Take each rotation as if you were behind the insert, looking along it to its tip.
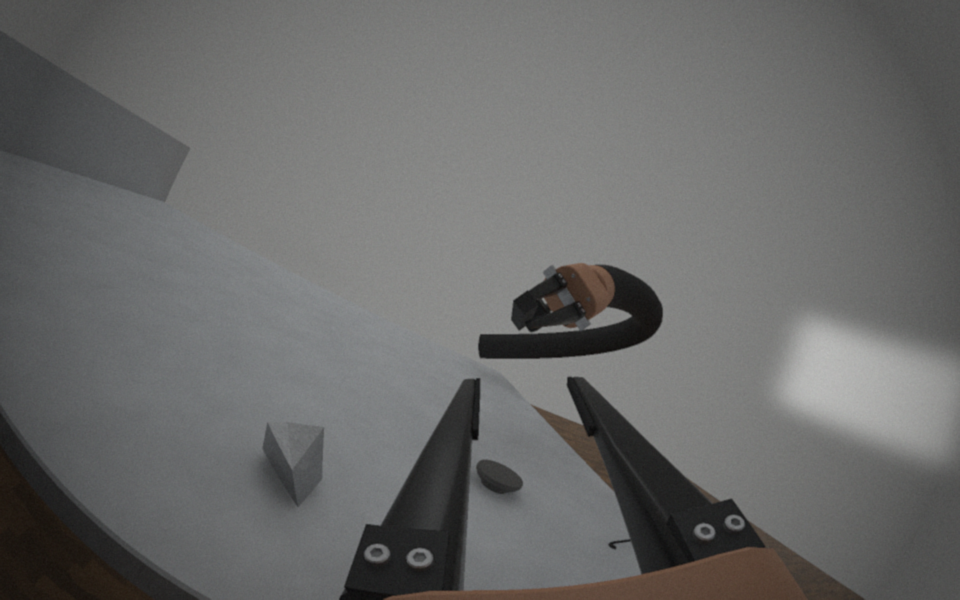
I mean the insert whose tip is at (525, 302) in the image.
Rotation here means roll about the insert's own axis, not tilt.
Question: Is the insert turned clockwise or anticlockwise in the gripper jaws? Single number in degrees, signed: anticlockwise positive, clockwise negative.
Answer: -4
